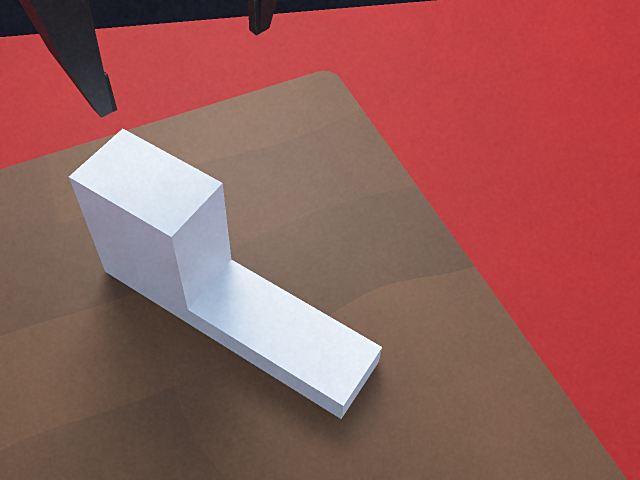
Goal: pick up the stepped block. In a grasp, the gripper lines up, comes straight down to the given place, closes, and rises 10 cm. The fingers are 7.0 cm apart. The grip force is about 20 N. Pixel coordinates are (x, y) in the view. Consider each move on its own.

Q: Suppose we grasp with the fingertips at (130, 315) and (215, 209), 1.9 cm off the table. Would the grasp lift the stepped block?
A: Yes

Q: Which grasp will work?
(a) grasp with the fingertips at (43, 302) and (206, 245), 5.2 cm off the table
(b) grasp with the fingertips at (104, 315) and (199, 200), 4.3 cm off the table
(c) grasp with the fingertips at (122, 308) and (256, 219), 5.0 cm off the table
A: (b)

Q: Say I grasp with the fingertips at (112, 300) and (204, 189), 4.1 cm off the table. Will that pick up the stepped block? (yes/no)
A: yes

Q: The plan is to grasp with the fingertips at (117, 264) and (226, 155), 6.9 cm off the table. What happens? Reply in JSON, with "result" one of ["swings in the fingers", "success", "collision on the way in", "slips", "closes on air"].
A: {"result": "success"}

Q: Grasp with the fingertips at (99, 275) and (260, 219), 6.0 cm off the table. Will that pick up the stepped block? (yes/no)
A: no

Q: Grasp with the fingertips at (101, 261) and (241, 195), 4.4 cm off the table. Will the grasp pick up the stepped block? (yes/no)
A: yes

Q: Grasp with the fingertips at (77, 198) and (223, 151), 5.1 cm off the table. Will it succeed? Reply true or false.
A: false

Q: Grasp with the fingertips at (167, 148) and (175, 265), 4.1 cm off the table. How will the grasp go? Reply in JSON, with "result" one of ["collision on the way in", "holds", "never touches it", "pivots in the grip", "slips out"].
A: {"result": "collision on the way in"}

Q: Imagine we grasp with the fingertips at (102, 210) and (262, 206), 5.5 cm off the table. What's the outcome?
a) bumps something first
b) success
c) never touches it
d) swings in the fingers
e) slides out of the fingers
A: a

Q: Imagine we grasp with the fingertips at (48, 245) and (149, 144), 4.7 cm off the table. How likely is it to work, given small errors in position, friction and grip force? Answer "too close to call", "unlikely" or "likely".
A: too close to call
